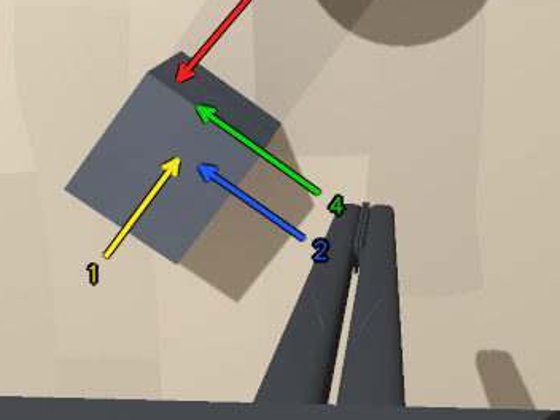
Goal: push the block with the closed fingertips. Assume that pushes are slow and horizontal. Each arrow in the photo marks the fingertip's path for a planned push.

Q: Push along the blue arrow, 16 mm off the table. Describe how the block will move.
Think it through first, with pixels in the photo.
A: The push goes from (302, 237) to (201, 167).
In the photo, it goes mostly left.
The center of mass is at (179, 154).
The push's line passes through the center of mass.
Pushing left, through the center of mass, slides it with almost no turn.
Answer: It slides along with almost no turn.
